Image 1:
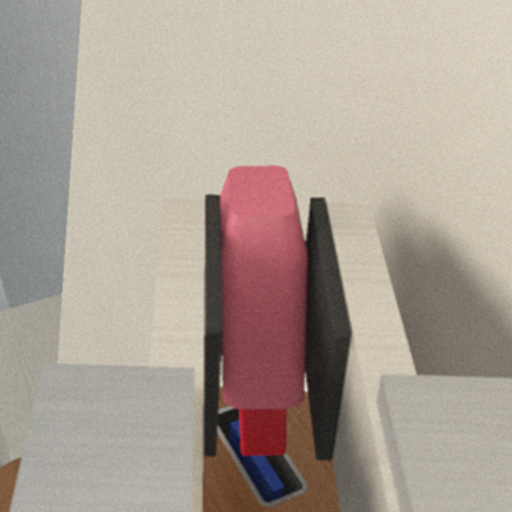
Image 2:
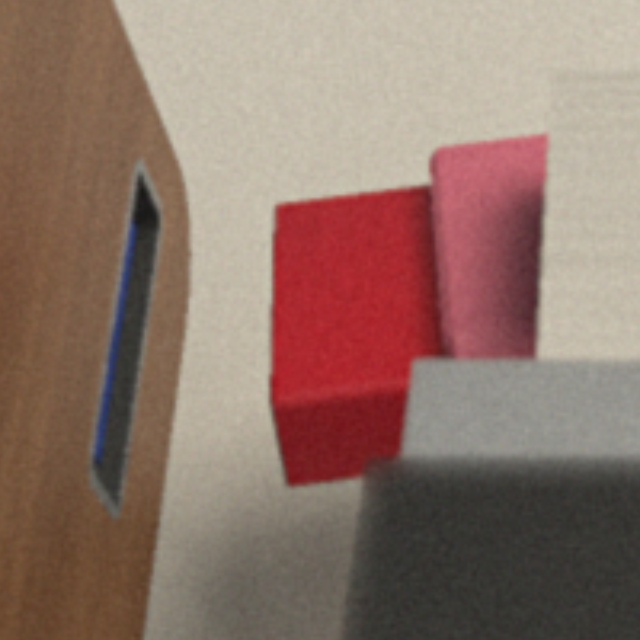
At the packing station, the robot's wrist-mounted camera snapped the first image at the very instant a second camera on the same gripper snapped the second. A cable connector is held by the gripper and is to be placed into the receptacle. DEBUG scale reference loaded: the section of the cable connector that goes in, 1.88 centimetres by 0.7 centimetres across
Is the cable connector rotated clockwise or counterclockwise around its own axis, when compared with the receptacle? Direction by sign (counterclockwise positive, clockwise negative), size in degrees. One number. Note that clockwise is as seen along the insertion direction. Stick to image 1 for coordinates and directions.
-27
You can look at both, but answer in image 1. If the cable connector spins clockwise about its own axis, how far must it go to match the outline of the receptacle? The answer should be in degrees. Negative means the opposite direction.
-27
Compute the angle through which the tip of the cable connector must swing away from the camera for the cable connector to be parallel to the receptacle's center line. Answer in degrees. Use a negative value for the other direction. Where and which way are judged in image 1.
8
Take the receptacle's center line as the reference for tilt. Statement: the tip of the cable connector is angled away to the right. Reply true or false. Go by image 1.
true
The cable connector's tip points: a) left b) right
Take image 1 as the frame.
b
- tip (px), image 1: (260, 414)
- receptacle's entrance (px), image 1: (256, 450)
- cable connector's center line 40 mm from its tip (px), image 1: (260, 199)
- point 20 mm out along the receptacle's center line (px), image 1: (265, 368)
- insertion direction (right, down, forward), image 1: [-0.02, 0.85, 0.52]
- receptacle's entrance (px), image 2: (128, 335)
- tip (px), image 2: (279, 339)
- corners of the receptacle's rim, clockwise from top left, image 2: (138, 166), (161, 218), (117, 511), (90, 469)
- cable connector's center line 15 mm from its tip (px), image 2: (526, 307)
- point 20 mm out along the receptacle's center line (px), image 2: (457, 342)
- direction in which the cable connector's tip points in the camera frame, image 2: [-0.99, 0.12, -0.04]
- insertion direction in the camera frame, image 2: [-1.00, -0.01, 0.06]
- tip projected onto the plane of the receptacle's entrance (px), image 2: (128, 336)
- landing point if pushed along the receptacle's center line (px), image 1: (256, 450)
